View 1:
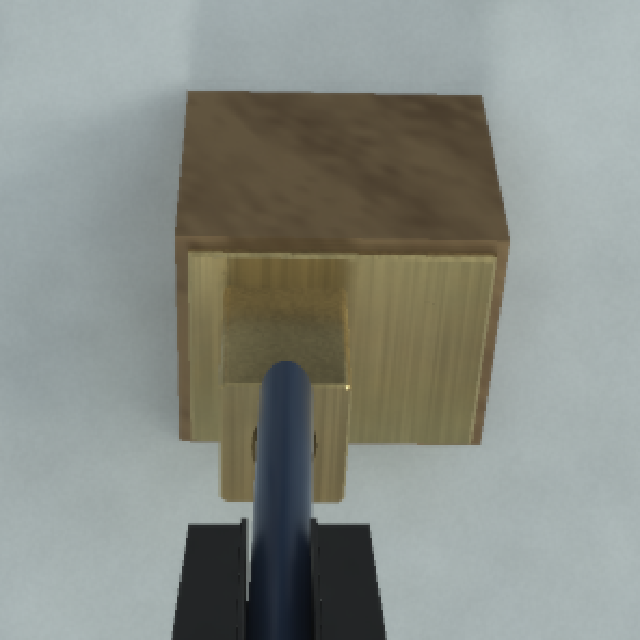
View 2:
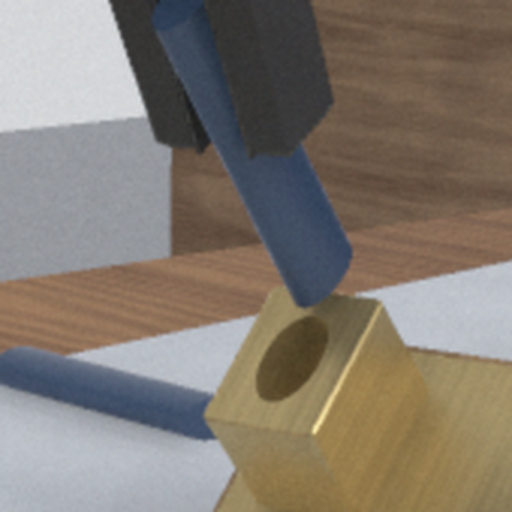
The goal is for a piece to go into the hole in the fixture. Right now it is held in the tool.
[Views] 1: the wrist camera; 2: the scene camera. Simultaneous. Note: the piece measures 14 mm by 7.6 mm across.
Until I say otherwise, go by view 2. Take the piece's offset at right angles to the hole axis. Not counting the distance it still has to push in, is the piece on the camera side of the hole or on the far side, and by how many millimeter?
On the far side, 9 mm.
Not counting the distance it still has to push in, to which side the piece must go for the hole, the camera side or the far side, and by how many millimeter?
To the camera side, 9 mm.
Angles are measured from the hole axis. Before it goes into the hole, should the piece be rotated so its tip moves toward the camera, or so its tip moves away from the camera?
It should be rotated so its tip moves away from the camera.
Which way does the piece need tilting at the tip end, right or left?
Right
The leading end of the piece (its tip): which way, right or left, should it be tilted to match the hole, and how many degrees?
Right, 2°
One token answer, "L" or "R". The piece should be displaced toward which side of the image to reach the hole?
L
